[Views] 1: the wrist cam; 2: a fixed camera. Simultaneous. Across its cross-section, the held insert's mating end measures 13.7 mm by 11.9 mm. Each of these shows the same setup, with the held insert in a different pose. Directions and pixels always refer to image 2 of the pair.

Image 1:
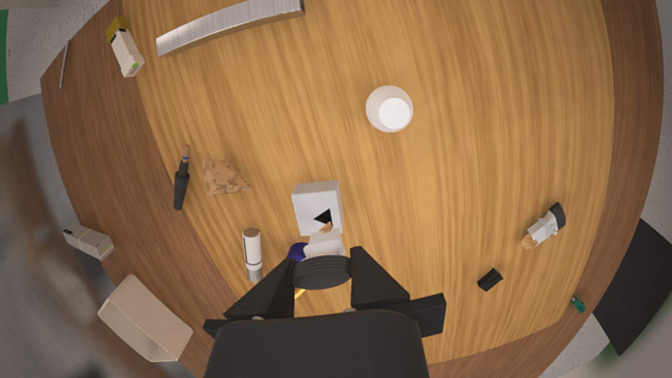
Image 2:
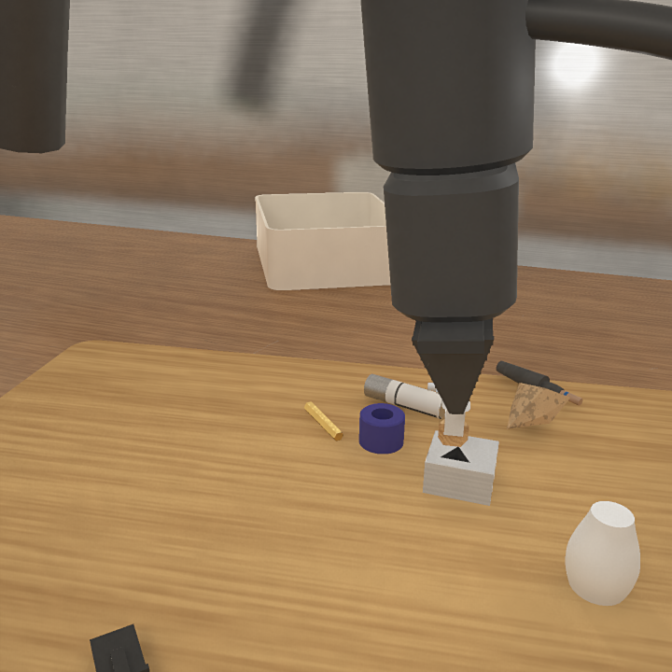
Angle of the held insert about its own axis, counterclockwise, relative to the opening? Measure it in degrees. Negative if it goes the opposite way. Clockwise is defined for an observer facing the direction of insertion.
7
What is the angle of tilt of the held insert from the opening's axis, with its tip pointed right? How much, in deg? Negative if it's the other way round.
0
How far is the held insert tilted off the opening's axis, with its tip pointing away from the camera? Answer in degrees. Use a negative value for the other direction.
2
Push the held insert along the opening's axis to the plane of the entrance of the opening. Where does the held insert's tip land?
[450, 457]

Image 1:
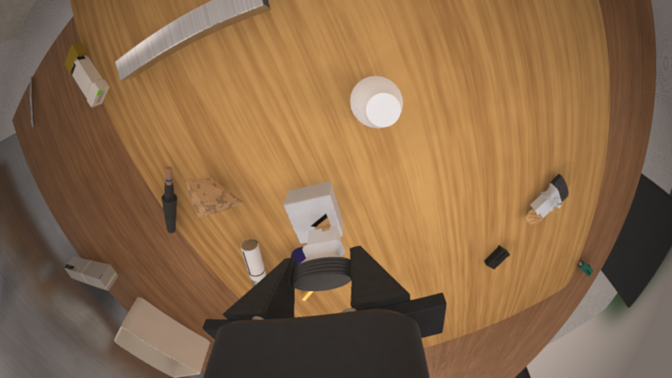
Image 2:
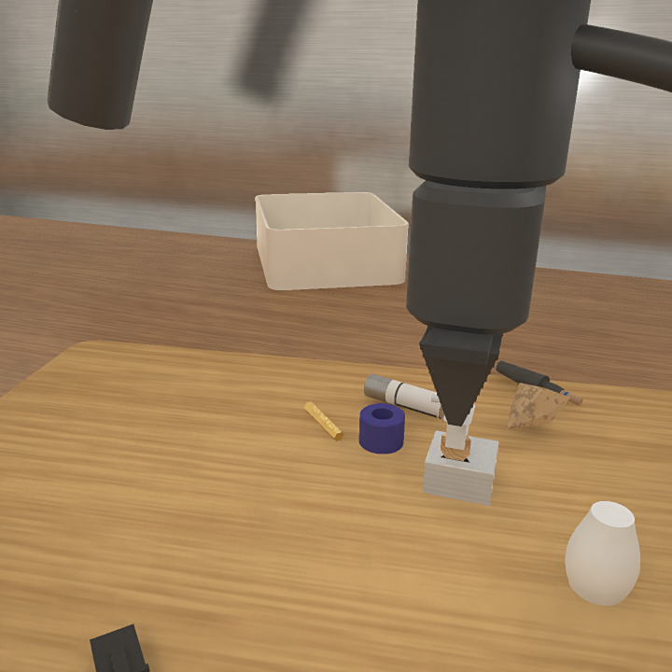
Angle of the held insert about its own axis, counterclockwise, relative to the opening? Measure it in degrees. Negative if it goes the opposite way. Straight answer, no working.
0
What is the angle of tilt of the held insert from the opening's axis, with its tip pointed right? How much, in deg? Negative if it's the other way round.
0
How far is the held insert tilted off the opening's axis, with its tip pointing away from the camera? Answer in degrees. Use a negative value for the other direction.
0
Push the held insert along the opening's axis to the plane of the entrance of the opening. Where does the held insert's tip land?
[455, 457]

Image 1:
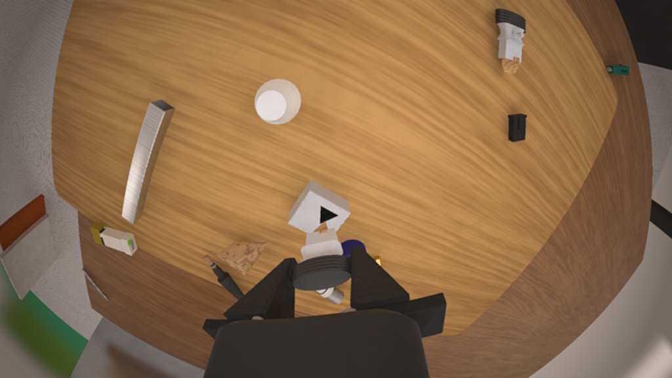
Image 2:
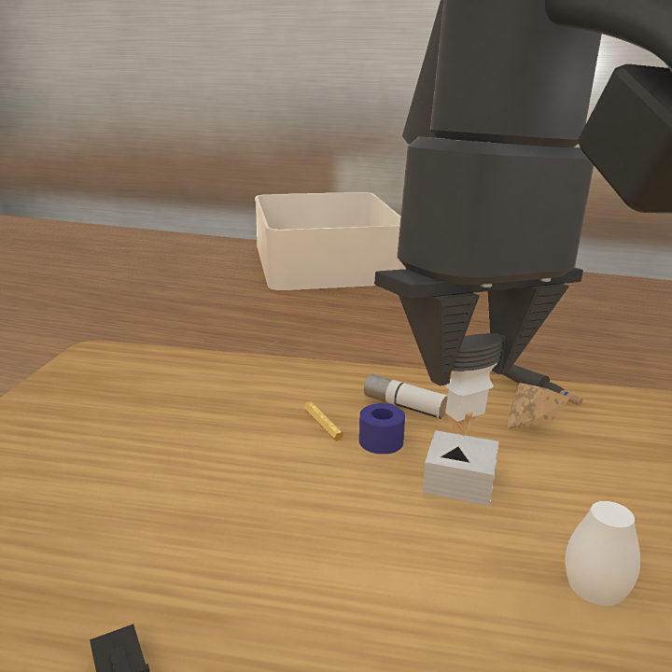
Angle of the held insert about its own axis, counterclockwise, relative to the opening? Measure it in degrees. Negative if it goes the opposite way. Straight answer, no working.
-41
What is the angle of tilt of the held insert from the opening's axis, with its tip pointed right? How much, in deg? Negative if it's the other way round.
-3
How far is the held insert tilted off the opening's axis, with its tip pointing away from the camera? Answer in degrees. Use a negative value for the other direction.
0
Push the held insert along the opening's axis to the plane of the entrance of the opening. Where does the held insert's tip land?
[459, 452]
